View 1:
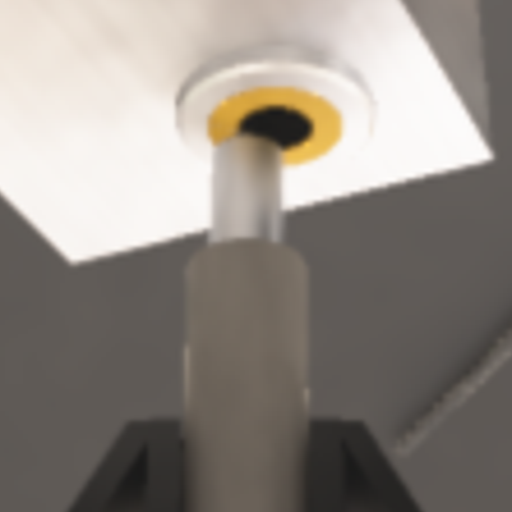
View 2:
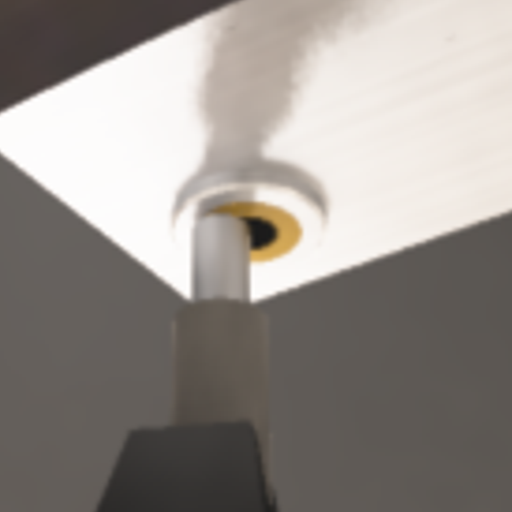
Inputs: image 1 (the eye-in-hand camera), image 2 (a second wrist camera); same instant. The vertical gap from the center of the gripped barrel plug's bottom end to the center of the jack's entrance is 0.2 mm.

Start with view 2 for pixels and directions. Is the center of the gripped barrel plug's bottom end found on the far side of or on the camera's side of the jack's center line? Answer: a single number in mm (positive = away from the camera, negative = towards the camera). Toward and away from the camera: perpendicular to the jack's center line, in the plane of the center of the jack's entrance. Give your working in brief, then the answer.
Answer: View 2: tip at x=220, y=224, jack at x=248, y=233
View 1: tip at x=247, y=148, jack at x=275, y=128
Let g be the gap along the axis, d the offset away from view 2's camera, and s the offset to the right in view 2
s ≈ -2.7 mm
In view 2 it looks -0.9 mm out along the axis: 0.82 g + 0.58 d + 0.01 s = -0.9
In view 1 it looks -2.1 mm across the axis (right is positive): 0.99 d + 0.16 s = -2.1
Solving: g = 0.1 mm, d = -1.7 mm
Answer: -1.7
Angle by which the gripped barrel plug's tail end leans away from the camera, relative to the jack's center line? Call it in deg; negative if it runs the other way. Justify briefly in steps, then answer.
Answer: Tip at x=220, y=224
20 mm back along its center line: x=220, y=411
If it were straight, that would be at x=220, y=411
The difference has a component of 0.0 px towards the camera
At about 5.4 px/mm, that's 0.0 / 5.4 = 0.0 mm
Its tail end leans asin(0.0 / 20) = 0° that way
Answer: 0
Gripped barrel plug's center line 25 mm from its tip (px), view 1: x=245, y=441
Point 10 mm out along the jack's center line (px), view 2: x=249, y=322
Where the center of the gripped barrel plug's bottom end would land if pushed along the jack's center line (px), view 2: x=220, y=223
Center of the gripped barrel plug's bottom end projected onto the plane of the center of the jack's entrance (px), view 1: x=247, y=146
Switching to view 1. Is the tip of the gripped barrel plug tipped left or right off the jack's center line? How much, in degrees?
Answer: 0°
